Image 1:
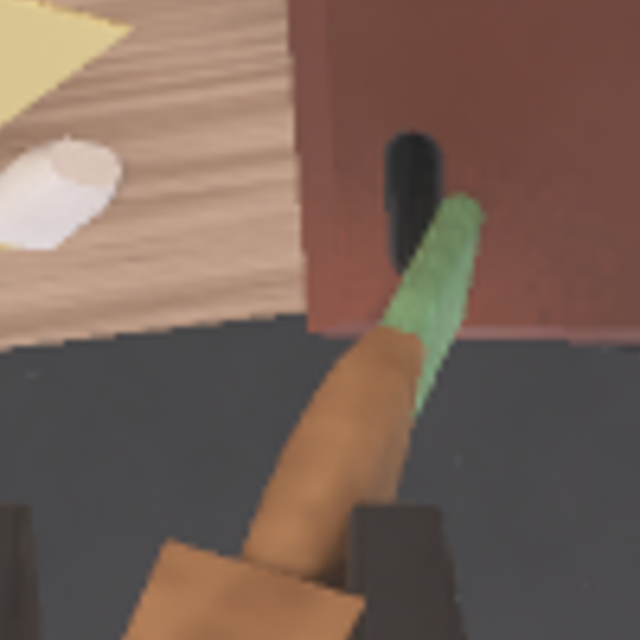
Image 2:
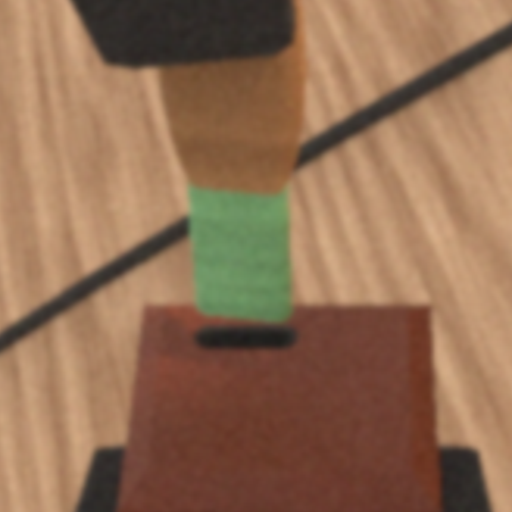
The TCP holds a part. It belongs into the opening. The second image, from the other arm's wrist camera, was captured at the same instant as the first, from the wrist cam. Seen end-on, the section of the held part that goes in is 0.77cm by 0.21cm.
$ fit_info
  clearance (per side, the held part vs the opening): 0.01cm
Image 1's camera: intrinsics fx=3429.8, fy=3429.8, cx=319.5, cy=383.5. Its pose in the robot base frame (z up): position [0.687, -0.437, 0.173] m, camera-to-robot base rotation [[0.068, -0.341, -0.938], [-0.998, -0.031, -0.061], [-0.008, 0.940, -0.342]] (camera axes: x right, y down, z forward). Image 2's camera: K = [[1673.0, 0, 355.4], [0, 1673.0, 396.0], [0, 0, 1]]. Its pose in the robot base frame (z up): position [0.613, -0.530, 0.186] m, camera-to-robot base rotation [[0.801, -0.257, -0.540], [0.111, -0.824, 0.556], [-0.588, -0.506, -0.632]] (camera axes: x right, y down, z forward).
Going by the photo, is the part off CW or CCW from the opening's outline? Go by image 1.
It's off 11° CW.

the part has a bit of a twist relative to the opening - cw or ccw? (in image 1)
cw
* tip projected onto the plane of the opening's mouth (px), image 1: x=463, y=203

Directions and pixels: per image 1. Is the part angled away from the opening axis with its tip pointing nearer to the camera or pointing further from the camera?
nearer

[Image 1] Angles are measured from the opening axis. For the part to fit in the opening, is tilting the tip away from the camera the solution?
Yes
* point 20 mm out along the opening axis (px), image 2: x=232, y=140

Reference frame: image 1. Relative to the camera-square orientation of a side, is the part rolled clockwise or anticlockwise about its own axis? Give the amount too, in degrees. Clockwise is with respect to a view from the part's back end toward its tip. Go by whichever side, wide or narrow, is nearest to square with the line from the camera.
13° anticlockwise
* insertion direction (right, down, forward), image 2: [0.00, 0.68, 0.73]
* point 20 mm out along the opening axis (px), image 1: x=368, y=441

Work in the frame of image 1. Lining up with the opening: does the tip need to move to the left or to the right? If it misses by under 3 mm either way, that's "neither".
neither

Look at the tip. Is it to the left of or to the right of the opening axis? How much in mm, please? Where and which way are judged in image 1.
2.3 mm right
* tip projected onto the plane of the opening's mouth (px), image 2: x=247, y=357
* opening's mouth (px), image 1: x=415, y=206
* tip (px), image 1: x=453, y=259

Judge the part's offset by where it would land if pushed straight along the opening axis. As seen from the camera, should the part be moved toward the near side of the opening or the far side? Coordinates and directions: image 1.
far

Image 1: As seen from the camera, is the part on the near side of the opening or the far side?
near
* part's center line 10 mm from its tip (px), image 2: x=238, y=199

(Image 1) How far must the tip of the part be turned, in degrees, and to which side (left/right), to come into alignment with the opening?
9 degrees, left
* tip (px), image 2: x=244, y=311
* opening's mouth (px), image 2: x=246, y=336
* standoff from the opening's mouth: 5.2 mm
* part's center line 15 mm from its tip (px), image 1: x=364, y=437

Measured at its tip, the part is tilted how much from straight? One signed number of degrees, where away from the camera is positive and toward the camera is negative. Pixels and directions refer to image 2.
-10°

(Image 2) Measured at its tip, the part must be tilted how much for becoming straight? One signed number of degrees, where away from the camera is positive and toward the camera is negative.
+10°
